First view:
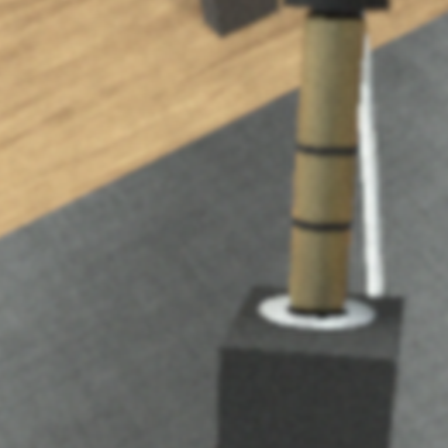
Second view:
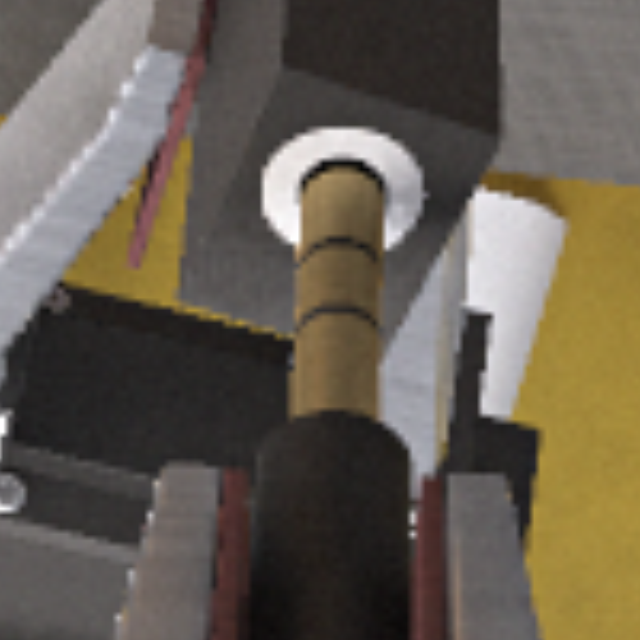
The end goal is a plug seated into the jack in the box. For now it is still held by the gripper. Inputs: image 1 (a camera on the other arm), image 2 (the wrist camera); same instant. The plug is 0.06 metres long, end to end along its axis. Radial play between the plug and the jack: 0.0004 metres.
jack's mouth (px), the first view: (316, 311)
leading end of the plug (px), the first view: (317, 309)
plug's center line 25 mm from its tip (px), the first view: (332, 63)
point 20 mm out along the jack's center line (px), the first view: (329, 117)
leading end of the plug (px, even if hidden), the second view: (342, 195)
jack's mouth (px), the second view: (342, 193)
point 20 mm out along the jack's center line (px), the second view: (337, 367)
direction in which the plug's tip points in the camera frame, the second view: [0.05, -0.74, 0.67]
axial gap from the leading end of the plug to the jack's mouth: 0 mm
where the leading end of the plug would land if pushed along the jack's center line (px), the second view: (342, 193)
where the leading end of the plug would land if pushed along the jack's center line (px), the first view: (316, 311)
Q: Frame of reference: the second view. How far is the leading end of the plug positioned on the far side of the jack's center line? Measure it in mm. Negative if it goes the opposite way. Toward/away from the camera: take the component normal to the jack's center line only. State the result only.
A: 0
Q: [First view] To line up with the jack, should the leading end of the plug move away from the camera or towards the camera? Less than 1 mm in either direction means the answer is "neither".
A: neither
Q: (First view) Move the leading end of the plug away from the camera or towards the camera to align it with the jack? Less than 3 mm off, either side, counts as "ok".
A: ok
